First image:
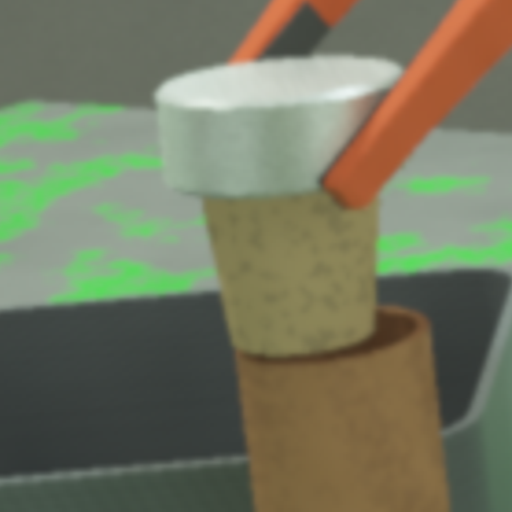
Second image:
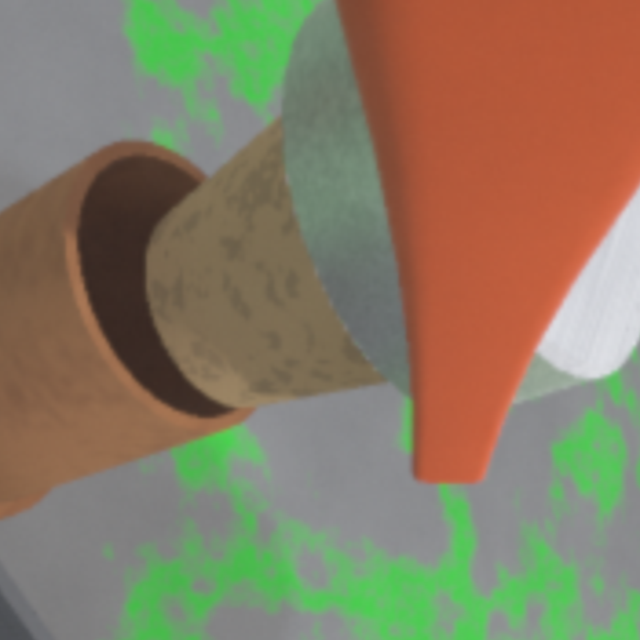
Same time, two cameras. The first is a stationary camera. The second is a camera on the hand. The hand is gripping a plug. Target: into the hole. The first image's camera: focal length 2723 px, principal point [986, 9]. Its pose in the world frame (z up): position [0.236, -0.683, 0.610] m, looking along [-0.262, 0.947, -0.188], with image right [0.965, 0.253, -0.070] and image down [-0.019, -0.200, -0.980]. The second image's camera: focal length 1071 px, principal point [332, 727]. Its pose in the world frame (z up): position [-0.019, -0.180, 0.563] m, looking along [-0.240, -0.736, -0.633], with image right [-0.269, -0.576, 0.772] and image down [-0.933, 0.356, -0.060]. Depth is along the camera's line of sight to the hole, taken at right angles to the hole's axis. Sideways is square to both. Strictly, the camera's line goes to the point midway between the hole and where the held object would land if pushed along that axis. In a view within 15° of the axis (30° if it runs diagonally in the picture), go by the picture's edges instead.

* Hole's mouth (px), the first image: [332, 335]
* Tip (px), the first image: [303, 335]
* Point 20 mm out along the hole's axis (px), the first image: [319, 223]
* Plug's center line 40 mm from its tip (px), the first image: [284, 105]
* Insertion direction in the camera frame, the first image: [0.07, 0.98, 0.19]
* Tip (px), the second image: [224, 308]
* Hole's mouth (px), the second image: [181, 289]
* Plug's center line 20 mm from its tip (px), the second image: [353, 247]
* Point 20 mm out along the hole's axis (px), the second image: [314, 227]
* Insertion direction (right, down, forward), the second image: [-0.77, 0.06, 0.63]
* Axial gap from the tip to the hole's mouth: 1.5 mm
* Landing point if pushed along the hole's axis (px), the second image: [215, 312]
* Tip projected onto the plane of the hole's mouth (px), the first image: [304, 343]

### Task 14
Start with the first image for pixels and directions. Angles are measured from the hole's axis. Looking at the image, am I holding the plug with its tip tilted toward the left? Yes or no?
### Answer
Yes

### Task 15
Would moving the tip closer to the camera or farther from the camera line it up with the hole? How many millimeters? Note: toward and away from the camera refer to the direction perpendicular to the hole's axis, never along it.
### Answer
Farther, 2.5 mm

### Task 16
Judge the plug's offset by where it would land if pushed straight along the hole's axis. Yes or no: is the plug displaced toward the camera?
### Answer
Yes

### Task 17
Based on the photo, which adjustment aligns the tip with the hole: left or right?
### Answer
Right

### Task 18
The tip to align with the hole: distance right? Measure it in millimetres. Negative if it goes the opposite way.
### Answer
4.8

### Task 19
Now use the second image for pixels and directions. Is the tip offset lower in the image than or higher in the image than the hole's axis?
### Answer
Lower
